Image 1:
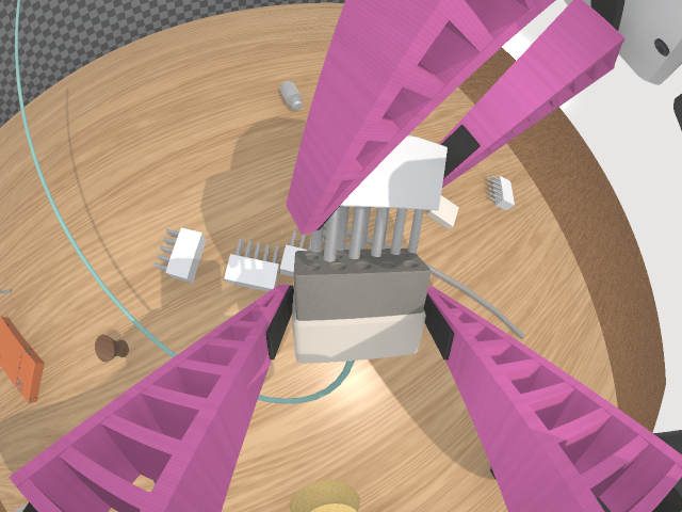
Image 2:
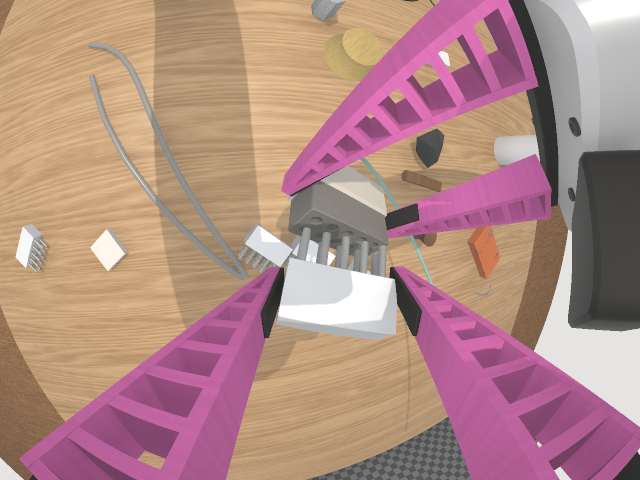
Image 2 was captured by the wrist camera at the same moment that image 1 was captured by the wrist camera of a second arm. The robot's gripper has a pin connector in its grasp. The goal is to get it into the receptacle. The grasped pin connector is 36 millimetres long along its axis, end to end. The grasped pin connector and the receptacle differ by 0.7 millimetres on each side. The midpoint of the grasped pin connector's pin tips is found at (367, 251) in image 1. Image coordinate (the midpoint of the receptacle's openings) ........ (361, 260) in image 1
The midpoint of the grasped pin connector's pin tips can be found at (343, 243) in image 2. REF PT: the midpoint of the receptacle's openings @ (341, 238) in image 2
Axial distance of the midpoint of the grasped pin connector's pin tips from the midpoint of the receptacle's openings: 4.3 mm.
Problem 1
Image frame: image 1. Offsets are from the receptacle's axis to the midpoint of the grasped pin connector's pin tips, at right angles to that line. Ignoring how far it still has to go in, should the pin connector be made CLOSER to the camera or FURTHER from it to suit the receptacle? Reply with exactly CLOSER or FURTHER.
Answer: FURTHER

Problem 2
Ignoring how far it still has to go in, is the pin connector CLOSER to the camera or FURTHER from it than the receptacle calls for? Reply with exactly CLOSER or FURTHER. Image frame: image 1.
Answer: CLOSER

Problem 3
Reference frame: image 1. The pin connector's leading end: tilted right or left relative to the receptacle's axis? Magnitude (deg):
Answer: left, 4 degrees

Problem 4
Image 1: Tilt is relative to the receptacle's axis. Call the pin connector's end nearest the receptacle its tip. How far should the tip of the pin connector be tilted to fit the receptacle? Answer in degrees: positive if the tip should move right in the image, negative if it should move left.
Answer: +4°

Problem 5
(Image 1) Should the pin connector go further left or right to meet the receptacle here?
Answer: left

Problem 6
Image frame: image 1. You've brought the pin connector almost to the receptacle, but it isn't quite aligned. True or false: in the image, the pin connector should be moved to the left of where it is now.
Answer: True

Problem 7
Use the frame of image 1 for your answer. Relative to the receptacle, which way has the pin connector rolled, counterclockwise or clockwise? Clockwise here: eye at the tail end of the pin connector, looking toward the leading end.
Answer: counterclockwise

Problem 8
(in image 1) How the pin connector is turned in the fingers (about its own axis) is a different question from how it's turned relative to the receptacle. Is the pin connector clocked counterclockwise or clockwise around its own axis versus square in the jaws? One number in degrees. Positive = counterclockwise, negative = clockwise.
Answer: -13

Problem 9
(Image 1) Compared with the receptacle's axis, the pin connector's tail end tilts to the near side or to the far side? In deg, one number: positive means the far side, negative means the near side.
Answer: +6

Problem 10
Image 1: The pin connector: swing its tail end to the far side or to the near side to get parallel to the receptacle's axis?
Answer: near side
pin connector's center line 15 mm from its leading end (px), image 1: (374, 203)
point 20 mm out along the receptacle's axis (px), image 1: (364, 199)
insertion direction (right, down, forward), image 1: [-0.03, 0.91, 0.40]
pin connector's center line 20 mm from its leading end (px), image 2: (338, 288)
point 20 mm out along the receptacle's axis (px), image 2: (342, 281)
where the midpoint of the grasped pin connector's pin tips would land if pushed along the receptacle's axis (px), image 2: (342, 234)
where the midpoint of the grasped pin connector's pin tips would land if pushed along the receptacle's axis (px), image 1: (366, 263)

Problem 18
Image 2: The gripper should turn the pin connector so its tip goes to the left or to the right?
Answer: So the tip goes to the left.

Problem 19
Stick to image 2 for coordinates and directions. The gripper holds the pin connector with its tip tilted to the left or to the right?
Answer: The tip is tilted to the right.
